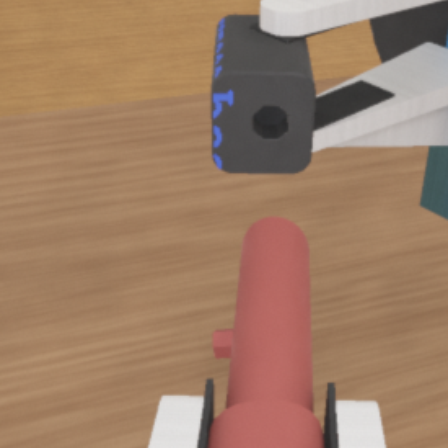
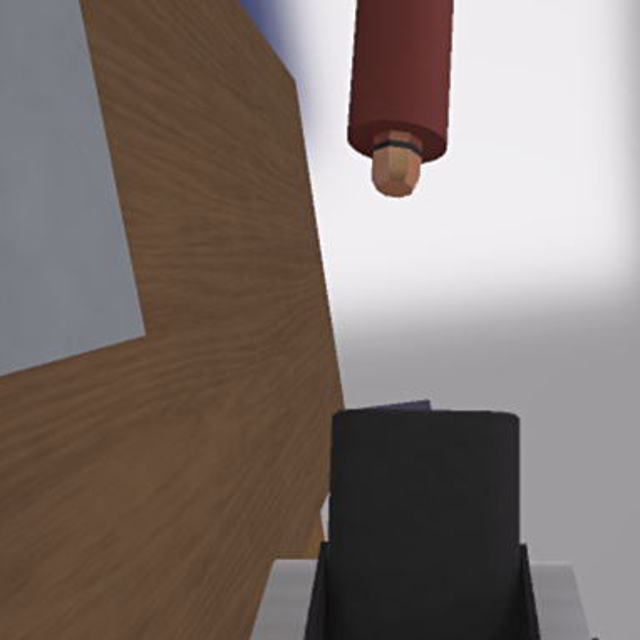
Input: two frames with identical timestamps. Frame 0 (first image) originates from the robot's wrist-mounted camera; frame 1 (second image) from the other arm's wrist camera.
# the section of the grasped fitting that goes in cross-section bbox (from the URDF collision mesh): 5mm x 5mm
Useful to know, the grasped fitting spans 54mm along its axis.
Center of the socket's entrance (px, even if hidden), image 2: [430, 418]
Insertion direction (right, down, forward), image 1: [-0.06, -0.58, 0.82]
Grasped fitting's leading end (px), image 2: [394, 189]
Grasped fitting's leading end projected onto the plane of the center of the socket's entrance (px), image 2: [389, 417]
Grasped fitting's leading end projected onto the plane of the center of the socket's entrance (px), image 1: [271, 146]
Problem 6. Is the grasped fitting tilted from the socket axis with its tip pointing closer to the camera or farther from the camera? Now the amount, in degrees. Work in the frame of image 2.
3 deg closer
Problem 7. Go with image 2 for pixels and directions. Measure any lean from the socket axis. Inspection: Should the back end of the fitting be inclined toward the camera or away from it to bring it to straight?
The back end should be inclined 3° toward the camera.
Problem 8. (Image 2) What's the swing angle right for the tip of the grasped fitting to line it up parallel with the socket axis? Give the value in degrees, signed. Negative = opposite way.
2
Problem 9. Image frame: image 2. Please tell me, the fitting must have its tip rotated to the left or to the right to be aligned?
To the right.
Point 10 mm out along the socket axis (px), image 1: [273, 153]
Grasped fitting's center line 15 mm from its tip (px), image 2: [402, 62]
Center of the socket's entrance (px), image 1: [271, 123]
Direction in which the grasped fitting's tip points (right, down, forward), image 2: [-0.04, 0.98, -0.19]
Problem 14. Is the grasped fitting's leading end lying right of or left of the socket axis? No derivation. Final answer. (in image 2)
Left
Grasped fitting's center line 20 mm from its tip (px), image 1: [273, 321]
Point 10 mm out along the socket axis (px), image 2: [432, 322]
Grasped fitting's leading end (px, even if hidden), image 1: [276, 229]
